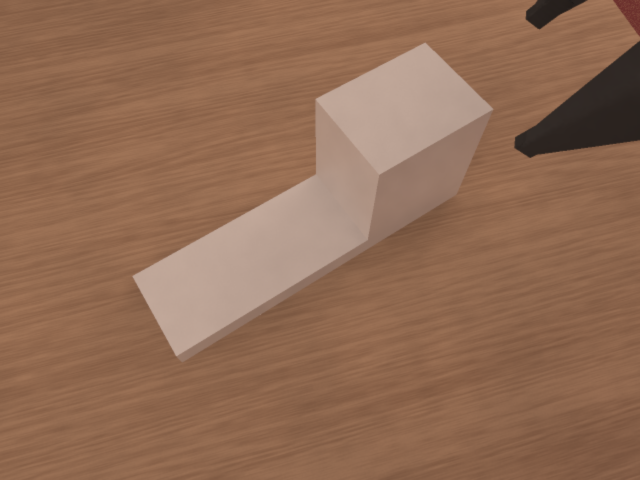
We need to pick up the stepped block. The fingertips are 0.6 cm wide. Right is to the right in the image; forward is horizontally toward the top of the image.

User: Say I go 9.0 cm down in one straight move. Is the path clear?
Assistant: No.
